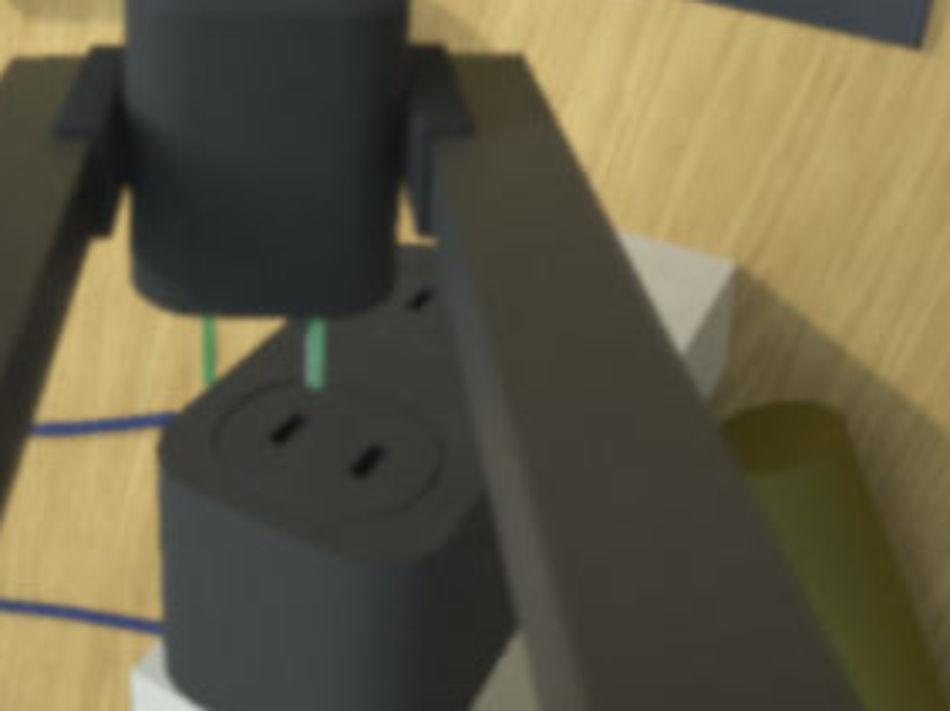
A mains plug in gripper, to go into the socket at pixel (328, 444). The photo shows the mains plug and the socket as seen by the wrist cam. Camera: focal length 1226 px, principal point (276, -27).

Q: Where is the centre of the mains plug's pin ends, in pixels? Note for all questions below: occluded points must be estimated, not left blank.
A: (262, 371)
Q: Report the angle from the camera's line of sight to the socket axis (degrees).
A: 53
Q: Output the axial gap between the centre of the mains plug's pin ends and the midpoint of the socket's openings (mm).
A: 21.1
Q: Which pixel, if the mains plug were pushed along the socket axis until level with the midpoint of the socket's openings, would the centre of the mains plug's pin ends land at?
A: (263, 518)
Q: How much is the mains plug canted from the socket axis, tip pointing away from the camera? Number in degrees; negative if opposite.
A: 2
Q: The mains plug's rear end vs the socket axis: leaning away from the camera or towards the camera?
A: towards
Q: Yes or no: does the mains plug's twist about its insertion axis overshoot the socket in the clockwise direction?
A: No
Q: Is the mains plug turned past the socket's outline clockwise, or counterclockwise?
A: counterclockwise
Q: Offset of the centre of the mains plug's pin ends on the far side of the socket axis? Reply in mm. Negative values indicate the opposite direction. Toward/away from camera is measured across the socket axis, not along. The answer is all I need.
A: -14.7
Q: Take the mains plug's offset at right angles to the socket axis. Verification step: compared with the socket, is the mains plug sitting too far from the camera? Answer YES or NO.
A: NO
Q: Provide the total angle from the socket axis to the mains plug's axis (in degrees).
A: 2
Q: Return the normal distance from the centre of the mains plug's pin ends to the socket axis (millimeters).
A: 16.9
